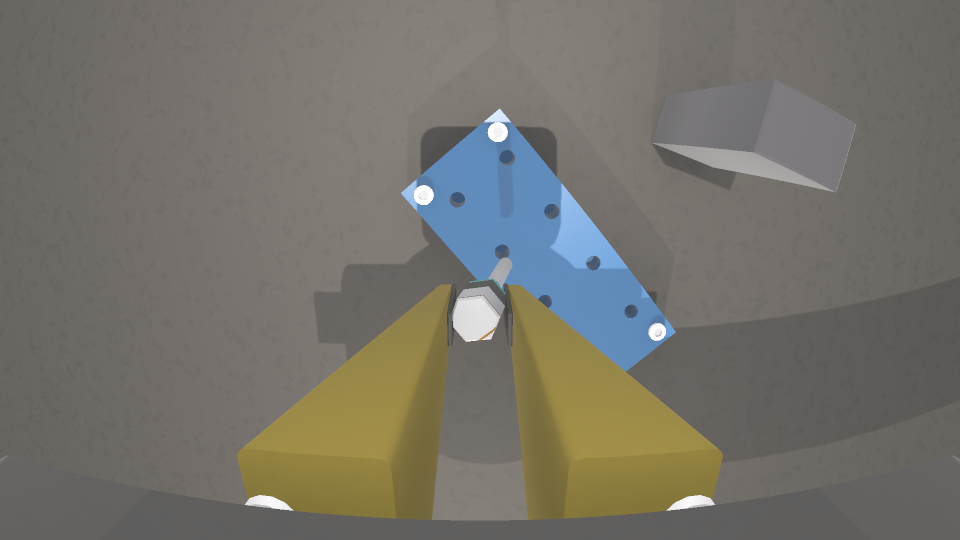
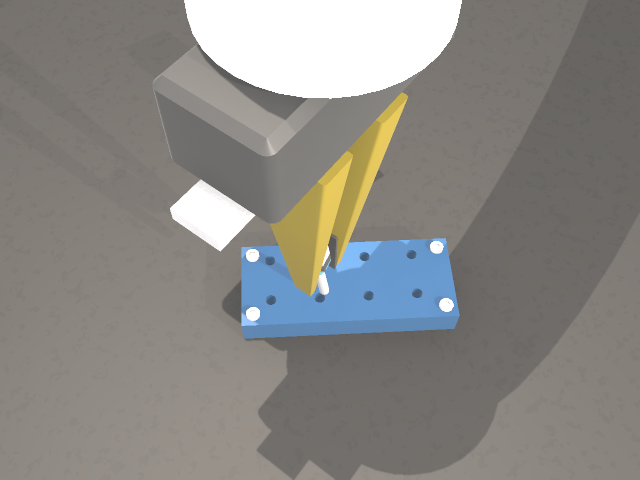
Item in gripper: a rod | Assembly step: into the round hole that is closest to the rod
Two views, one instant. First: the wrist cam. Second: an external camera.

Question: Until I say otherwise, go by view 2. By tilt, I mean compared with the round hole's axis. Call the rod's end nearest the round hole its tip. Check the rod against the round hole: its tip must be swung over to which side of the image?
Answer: Left
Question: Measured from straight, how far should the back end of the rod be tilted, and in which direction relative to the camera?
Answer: 9°, away from the camera
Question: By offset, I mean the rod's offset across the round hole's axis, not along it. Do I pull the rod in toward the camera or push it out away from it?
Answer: Push it out away from the camera, 0.6 mm.
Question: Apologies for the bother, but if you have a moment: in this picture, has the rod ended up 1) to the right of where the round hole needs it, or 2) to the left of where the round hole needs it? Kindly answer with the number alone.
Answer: 1
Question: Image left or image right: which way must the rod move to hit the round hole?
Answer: Image left
